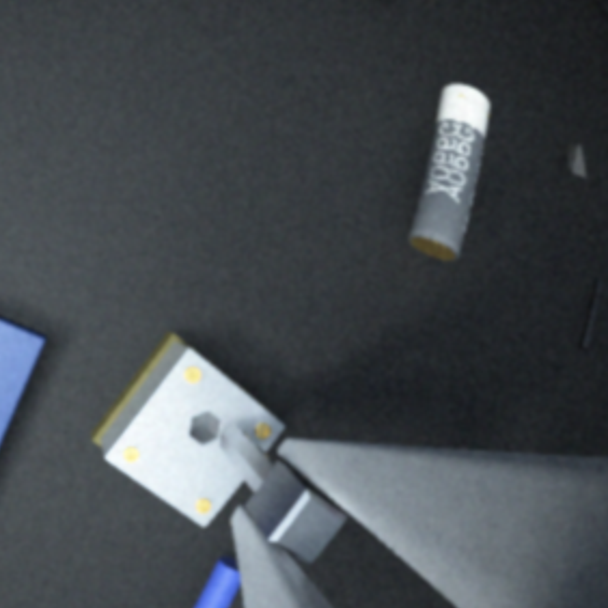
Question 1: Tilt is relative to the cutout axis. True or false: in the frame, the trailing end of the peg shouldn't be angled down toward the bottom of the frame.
True
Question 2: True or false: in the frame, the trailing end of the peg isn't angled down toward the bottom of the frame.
False
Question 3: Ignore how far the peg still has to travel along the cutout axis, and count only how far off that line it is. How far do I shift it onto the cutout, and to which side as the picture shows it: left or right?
7.5 mm to the left
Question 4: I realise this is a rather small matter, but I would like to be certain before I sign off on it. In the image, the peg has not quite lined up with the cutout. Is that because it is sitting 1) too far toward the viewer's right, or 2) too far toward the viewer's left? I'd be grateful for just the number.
1
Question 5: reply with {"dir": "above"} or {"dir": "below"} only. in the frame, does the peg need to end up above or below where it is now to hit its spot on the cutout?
{"dir": "above"}
